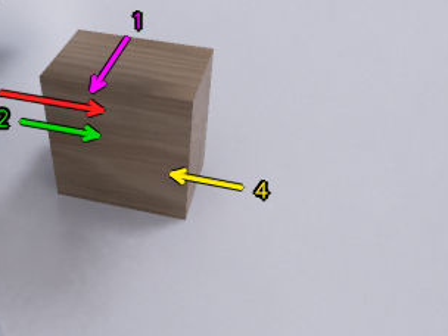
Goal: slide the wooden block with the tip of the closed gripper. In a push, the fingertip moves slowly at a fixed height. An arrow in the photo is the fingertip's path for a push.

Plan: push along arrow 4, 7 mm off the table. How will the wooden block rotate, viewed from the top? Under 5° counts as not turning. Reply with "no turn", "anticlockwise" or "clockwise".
no turn
